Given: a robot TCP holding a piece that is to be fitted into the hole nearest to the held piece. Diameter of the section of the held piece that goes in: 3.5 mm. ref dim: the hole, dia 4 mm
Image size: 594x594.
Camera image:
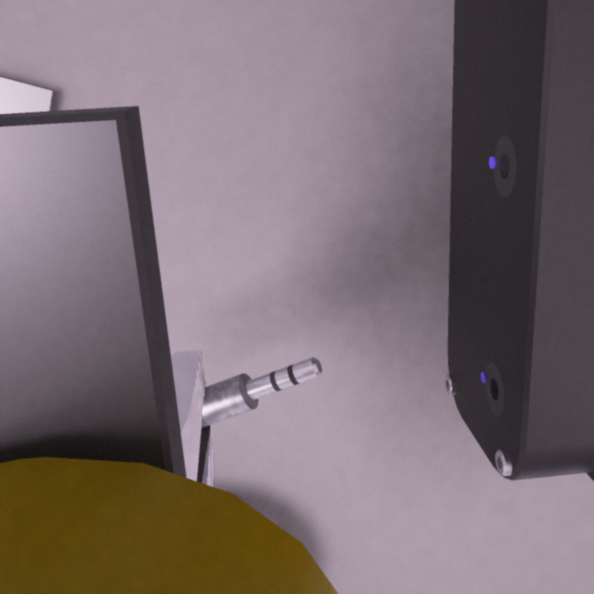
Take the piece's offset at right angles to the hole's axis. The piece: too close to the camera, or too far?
Too close

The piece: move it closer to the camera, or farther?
Farther

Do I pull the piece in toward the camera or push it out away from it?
Push it out away from the camera, 1.9 mm.

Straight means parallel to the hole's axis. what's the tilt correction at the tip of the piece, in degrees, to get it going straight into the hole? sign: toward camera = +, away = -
-25.3°

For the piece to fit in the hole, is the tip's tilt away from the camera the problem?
No

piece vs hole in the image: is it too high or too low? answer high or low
high

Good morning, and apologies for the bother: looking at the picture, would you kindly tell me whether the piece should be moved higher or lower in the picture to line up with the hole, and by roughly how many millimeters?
Lower, by 6.7 mm

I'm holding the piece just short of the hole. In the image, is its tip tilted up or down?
Up

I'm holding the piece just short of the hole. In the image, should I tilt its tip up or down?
Down

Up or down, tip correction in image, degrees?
Down 13.1°
